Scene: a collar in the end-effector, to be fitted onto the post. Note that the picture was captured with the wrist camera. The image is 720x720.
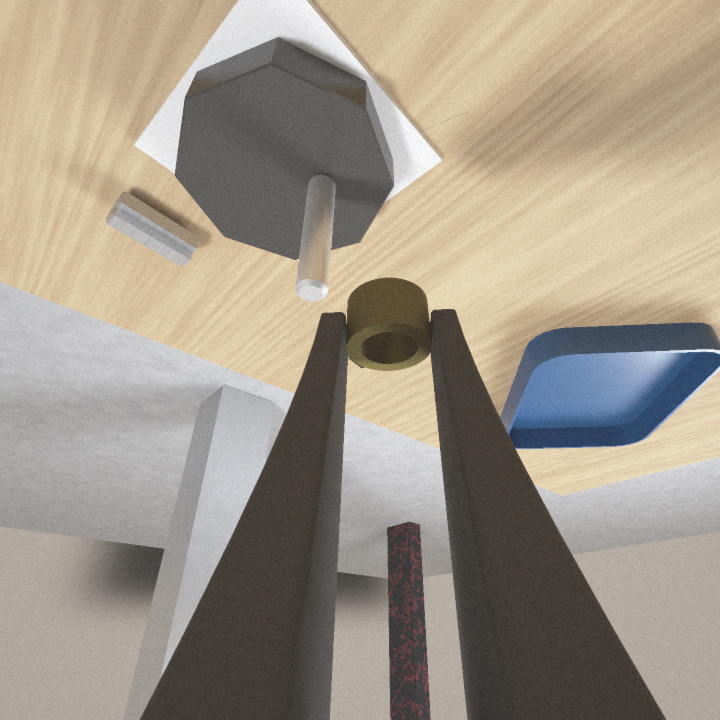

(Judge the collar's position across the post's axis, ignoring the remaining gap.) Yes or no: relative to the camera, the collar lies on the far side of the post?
No
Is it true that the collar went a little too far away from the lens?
No
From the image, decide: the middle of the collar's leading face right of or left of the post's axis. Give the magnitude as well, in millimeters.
right, 24 mm
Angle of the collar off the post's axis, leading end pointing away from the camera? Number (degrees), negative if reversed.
-1
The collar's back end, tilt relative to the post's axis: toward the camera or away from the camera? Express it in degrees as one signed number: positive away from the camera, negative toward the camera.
1
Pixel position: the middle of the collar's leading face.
(387, 304)
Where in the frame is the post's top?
(311, 293)
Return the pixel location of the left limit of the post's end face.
(299, 293)
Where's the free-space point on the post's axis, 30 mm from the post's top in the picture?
(303, 370)
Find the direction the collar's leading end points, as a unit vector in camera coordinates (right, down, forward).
[-0.02, -0.83, 0.56]
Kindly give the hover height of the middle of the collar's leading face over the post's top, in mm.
14 mm
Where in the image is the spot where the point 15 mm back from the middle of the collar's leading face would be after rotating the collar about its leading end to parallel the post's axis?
(388, 346)
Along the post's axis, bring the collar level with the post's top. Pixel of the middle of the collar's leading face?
(386, 268)
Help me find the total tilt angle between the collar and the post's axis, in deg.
1°
